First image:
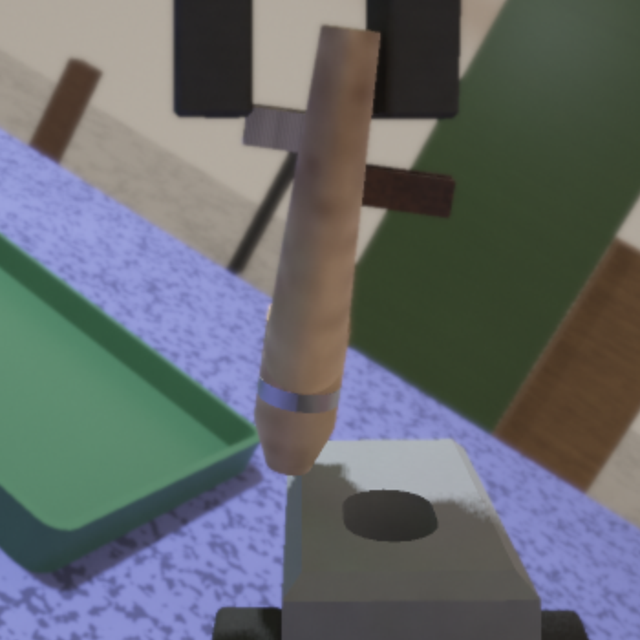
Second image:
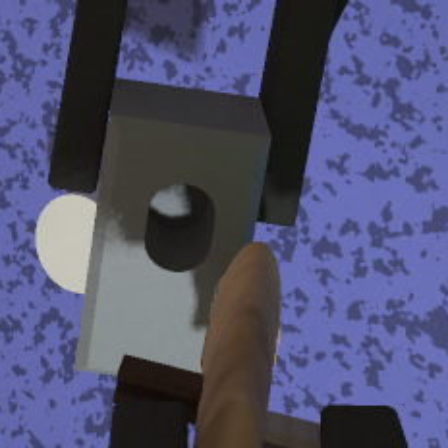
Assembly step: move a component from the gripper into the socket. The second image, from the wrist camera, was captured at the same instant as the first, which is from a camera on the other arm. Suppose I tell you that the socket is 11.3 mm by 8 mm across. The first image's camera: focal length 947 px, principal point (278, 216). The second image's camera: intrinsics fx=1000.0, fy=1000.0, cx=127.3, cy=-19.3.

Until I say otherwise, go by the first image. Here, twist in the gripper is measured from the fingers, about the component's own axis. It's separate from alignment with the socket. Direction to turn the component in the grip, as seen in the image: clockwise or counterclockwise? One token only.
counterclockwise
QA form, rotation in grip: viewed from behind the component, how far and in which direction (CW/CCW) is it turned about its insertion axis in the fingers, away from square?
11° CW
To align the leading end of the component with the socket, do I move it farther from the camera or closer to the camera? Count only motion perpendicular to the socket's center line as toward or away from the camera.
closer
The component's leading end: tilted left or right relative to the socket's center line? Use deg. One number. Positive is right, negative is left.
-9
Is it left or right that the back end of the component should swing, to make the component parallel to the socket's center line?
left
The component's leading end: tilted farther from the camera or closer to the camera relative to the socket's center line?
farther
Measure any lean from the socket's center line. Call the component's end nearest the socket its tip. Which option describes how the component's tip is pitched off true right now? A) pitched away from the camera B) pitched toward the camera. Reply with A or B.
A
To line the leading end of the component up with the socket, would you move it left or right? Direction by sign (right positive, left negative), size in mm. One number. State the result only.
9
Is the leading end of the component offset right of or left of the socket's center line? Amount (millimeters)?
9 mm left
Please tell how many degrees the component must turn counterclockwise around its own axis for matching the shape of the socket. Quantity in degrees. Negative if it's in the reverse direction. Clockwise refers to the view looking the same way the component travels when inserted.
2
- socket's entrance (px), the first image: (388, 514)
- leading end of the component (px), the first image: (288, 460)
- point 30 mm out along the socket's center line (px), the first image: (385, 167)
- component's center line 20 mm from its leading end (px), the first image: (318, 254)
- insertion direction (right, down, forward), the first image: [0.02, 1.00, 0.09]
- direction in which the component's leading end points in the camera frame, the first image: [-0.13, 0.97, 0.21]
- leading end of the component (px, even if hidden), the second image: (246, 298)
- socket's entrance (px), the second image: (179, 228)
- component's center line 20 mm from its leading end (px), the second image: (236, 374)
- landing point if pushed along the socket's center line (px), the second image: (244, 287)
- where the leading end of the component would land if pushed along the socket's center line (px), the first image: (289, 487)
